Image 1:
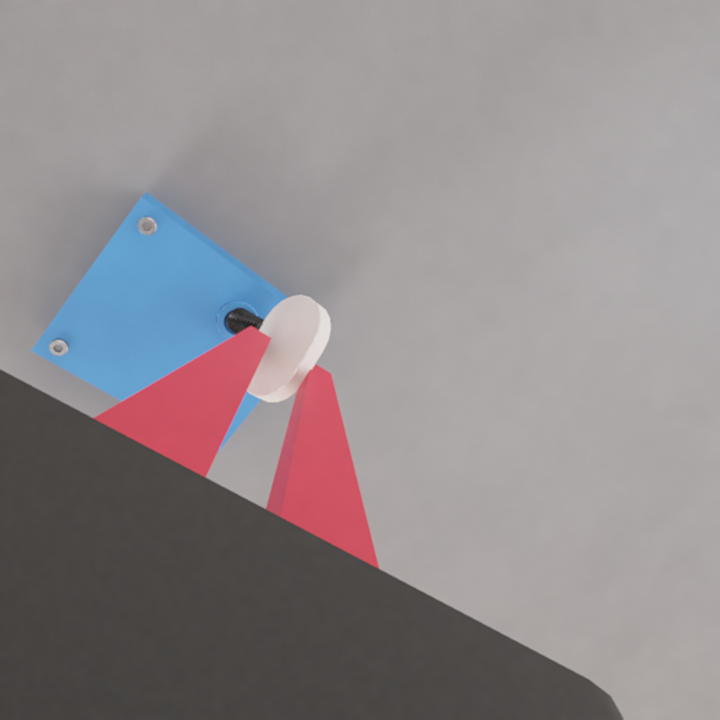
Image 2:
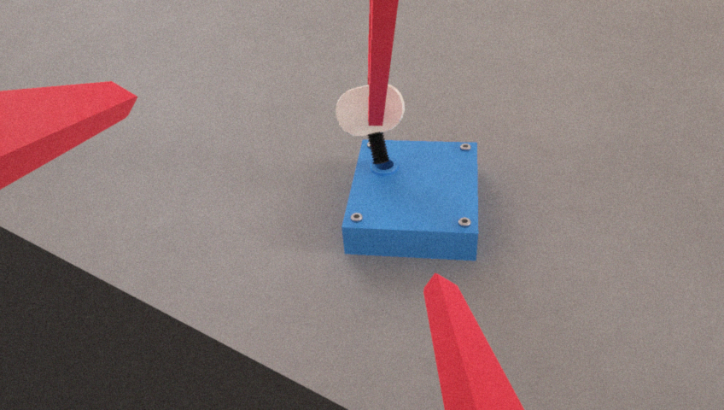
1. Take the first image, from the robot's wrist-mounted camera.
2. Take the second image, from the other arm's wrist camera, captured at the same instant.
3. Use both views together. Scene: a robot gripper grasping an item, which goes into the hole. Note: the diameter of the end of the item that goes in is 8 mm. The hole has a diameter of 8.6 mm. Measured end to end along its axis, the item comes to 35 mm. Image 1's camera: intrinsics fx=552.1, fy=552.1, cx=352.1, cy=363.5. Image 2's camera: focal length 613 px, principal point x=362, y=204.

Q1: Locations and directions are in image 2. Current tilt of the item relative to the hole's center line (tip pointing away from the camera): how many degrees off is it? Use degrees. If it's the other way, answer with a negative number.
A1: -27

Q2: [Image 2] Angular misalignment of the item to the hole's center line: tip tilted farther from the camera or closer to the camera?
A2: Closer

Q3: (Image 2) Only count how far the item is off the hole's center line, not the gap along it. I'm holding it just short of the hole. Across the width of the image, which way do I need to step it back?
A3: To the right.

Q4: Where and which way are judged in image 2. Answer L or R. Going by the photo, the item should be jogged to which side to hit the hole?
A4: R

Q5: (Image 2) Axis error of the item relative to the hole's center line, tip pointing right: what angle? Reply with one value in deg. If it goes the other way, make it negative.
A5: +10

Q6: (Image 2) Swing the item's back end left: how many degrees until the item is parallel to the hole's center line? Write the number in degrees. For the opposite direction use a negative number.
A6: -10

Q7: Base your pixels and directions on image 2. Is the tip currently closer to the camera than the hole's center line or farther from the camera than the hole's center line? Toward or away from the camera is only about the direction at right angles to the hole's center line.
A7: Closer

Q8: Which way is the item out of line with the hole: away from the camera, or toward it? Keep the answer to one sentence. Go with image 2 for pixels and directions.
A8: It is out of line toward the camera.
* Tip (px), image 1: x=237, y=319
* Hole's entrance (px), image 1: x=237, y=322
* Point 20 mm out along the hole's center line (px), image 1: x=242, y=344
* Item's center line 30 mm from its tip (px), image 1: x=296, y=355
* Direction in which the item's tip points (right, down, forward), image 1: [-0.67, -0.38, 0.64]
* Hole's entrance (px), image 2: x=384, y=164
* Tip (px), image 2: x=381, y=162
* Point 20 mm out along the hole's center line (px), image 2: x=382, y=127
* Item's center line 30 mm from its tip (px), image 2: x=367, y=97
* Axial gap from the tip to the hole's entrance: 1.9 mm
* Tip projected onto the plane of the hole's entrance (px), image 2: x=381, y=165
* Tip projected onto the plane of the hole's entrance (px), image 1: x=237, y=317

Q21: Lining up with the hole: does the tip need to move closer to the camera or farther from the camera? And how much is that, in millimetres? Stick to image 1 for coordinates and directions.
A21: Farther, 1.6 mm
